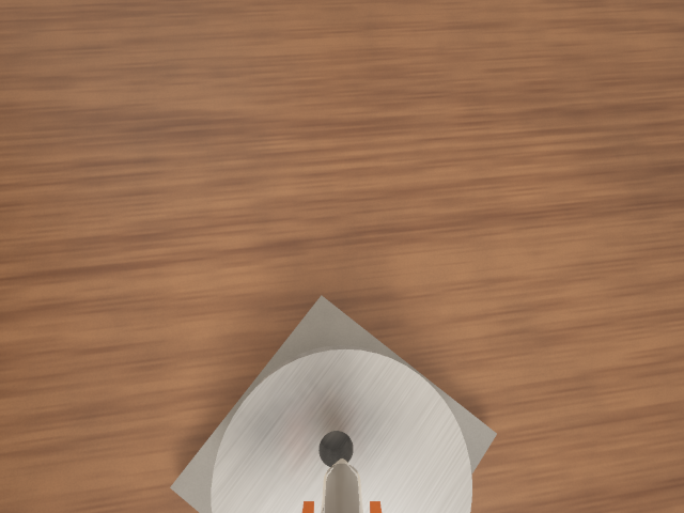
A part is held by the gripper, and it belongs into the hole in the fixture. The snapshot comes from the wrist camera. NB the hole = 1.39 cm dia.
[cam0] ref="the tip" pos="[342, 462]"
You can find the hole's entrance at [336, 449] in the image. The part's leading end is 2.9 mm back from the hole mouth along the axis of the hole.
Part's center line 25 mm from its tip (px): [342, 506]
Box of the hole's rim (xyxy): [318, 430, 353, 468]
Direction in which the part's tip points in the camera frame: [0.00, 0.00, 1.00]
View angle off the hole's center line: 18°
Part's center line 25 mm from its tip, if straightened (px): [347, 492]
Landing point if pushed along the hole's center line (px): [341, 460]
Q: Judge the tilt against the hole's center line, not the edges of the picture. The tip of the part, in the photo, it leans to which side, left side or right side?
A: right
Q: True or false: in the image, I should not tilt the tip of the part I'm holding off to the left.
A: False
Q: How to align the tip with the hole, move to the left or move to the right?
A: Left
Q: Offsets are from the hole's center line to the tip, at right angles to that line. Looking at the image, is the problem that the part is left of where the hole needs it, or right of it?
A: It's right of it.
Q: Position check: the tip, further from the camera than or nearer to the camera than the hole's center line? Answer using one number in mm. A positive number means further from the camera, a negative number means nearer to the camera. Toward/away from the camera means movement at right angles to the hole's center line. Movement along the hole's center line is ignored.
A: +4.4
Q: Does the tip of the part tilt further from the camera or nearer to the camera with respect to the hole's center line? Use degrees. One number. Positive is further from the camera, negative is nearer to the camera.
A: -9
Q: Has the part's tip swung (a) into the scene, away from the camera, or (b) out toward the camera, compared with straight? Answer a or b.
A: b
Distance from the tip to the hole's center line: 4.6 mm
